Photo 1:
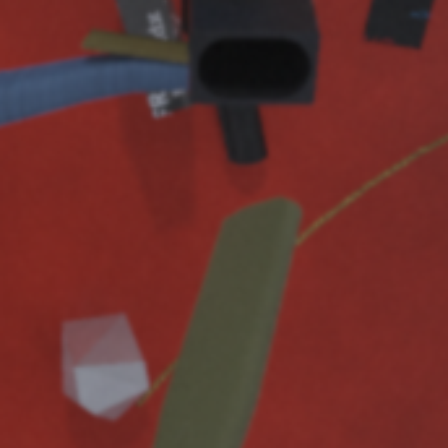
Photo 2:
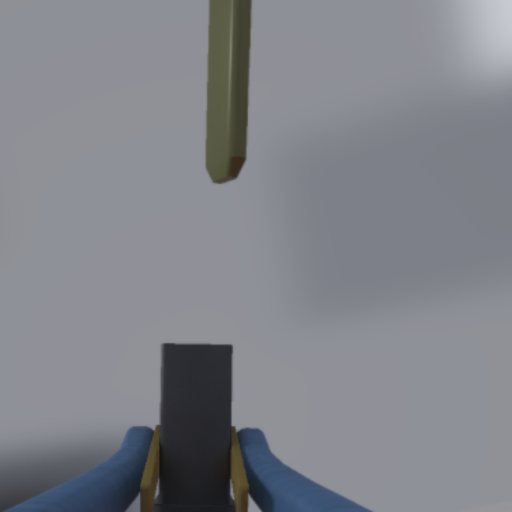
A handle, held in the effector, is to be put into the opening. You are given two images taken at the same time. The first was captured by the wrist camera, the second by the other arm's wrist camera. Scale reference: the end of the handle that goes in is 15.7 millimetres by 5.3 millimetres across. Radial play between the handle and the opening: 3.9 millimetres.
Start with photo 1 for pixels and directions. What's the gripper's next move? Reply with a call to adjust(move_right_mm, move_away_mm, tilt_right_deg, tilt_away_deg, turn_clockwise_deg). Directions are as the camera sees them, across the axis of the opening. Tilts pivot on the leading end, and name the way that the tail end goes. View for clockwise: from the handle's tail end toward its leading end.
adjust(1.0, -6.2, 12, 2, 26)
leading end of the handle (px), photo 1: (264, 208)
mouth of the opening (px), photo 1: (254, 68)
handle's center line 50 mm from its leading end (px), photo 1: (215, 382)
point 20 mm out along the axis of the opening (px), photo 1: (259, 115)
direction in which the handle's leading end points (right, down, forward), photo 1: [0.19, -0.70, 0.69]
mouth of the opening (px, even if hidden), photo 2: (196, 351)
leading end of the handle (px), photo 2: (224, 180)
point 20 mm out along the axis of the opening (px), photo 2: (198, 272)
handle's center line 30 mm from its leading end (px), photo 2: (228, 50)
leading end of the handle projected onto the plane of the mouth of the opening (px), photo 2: (222, 352)
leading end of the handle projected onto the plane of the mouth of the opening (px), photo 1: (252, 97)
